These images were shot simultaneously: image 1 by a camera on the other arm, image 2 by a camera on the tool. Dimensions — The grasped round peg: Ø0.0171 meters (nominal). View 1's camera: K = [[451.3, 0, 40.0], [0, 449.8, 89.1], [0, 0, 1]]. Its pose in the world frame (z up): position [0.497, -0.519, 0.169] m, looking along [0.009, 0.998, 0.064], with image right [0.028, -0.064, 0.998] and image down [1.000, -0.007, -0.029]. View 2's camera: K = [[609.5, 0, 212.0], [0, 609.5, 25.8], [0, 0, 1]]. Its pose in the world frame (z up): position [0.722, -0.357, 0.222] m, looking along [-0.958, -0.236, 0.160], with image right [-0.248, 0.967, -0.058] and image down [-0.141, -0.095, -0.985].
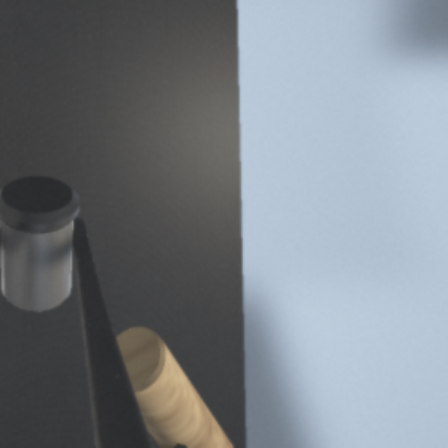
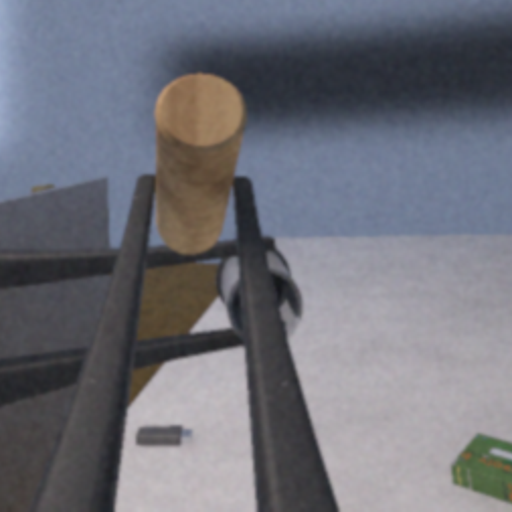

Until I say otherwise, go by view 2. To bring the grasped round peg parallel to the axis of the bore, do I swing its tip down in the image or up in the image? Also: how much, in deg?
up, 31°

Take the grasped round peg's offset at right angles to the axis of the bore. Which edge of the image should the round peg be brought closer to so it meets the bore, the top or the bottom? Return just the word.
bottom

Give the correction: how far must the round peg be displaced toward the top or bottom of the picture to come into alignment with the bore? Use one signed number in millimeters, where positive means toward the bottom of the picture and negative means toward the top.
+23 mm
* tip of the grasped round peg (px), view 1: (132, 355)
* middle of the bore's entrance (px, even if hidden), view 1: (36, 285)
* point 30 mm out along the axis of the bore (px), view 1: (35, 365)
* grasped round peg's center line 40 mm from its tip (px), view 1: (191, 436)
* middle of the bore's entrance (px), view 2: (265, 306)
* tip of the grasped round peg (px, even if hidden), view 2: (189, 221)
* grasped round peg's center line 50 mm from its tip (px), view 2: (200, 121)
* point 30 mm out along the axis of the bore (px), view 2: (283, 350)
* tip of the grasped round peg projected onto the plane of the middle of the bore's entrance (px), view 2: (189, 216)
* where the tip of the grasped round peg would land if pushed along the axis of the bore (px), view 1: (134, 333)

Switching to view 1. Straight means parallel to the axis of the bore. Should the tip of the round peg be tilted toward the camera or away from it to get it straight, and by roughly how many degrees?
Away from the camera, 10°

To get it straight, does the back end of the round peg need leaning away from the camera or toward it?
Toward the camera

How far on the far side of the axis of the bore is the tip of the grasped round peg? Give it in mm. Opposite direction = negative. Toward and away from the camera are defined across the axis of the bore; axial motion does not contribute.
-14

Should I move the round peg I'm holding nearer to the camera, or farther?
I should move it farther.
